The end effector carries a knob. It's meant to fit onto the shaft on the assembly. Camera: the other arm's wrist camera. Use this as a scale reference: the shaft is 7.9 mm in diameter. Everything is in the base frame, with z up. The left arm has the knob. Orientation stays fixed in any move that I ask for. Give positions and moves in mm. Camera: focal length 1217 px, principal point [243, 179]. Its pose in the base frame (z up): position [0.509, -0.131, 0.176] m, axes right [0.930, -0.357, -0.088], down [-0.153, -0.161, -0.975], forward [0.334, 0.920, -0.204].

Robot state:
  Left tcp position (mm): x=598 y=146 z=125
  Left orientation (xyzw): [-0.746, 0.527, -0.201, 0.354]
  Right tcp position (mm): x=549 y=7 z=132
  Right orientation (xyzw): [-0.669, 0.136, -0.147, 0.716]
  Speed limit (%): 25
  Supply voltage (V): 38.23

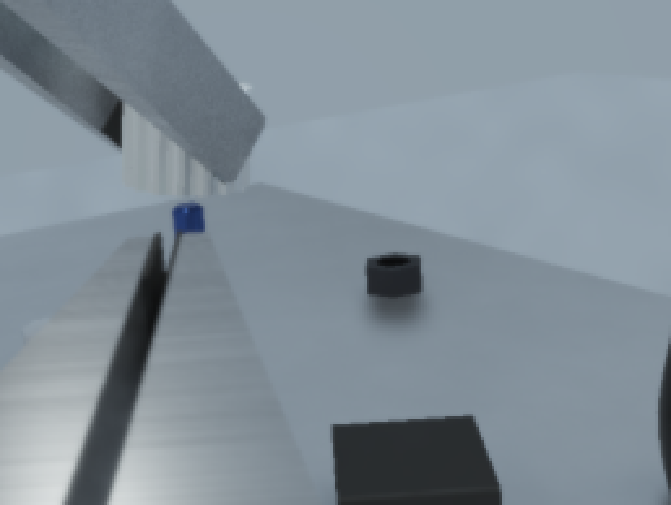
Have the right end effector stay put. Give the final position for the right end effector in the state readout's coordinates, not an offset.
x=549 y=7 z=132
